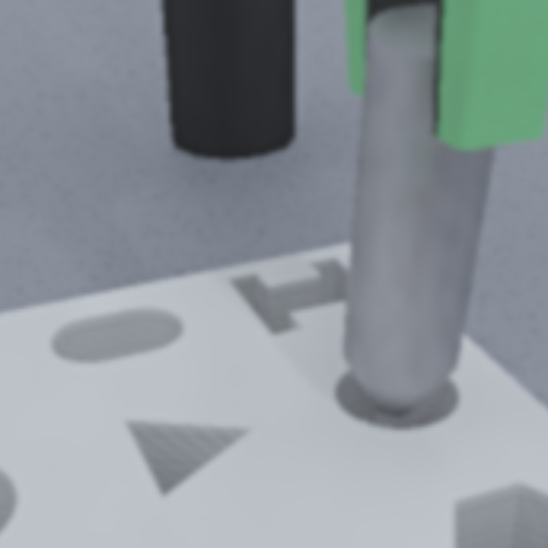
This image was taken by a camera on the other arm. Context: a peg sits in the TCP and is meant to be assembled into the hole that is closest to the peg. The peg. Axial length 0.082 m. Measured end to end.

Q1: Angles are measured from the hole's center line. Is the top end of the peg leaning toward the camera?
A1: Yes

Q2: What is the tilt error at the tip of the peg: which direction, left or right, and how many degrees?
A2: Left, 3°

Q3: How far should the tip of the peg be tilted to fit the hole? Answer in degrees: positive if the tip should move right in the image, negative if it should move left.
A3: +3°

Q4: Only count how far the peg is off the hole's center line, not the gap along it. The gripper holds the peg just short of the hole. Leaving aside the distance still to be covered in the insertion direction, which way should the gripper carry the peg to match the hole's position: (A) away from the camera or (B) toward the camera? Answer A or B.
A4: A
